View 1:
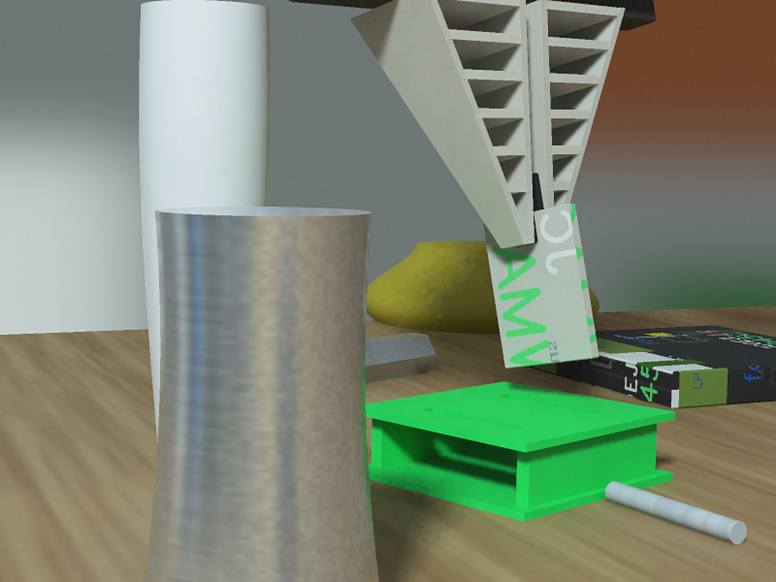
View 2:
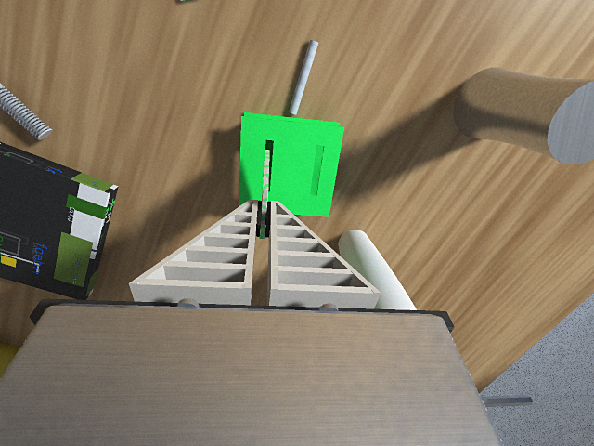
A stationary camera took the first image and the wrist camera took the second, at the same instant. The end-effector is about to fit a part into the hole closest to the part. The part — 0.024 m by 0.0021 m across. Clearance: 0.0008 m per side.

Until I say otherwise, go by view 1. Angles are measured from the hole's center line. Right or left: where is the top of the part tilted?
left

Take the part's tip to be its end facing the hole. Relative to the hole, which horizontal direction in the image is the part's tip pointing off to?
Right

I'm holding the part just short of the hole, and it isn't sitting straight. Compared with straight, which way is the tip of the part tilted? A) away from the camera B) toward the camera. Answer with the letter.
B

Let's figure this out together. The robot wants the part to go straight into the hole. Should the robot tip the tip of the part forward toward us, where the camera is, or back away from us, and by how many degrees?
Back away from us, 7 degrees.

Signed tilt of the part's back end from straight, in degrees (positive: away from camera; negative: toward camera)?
+7°

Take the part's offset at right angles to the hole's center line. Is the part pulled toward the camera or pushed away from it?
pushed
